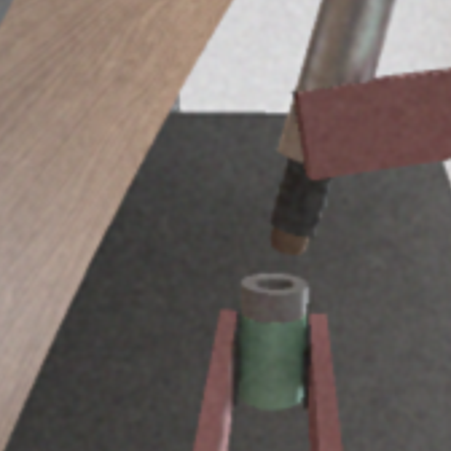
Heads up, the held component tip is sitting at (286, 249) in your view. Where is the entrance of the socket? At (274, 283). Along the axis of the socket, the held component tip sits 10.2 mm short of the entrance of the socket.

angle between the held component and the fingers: 65 deg

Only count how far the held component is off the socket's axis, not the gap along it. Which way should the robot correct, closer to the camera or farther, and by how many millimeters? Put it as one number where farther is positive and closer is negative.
+9.5 mm

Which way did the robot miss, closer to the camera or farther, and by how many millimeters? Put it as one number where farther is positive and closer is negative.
-9.5 mm

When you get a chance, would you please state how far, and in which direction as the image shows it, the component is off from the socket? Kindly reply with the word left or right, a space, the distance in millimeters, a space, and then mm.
right 2.1 mm

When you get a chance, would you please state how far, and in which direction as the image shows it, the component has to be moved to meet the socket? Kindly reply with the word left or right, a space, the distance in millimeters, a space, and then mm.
left 2.1 mm
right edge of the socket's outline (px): (293, 284)
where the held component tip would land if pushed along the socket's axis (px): (284, 297)
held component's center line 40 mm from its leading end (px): (343, 53)

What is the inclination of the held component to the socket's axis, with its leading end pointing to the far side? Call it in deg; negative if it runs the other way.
3

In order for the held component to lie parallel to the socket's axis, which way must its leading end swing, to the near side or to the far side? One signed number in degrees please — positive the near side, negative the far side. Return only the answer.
3
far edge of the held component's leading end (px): (286, 244)
